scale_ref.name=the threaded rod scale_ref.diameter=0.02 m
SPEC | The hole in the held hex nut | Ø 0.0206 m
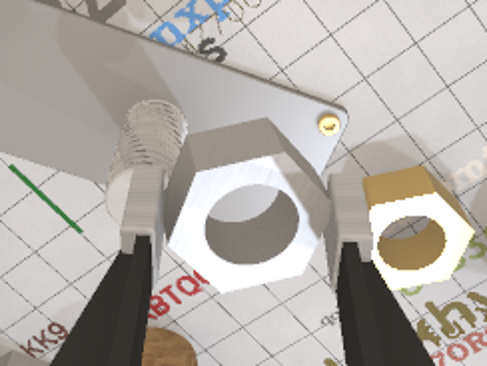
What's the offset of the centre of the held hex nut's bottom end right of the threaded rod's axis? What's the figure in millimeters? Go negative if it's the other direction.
22.5
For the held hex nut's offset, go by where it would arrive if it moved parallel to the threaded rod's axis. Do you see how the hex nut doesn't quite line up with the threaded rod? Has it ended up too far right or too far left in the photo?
It's ended up too far right.
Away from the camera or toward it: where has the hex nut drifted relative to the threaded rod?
Toward it
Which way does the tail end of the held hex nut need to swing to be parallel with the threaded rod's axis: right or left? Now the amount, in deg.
10° left
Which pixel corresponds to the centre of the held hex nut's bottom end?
(237,185)
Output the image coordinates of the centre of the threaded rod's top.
(142,201)
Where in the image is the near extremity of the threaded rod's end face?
(144,170)
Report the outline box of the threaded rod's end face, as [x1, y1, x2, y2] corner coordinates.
[106, 170, 178, 232]
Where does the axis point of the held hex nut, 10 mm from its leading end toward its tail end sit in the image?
(245,208)
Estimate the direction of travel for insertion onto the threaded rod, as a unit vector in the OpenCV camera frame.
[0.03, -0.47, 0.88]
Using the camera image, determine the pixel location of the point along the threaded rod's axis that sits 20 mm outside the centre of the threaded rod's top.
(133,248)
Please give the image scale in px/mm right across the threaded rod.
4.0
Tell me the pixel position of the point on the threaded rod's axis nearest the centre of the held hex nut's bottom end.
(138,219)
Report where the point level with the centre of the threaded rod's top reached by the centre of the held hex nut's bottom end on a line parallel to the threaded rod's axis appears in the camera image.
(236,168)
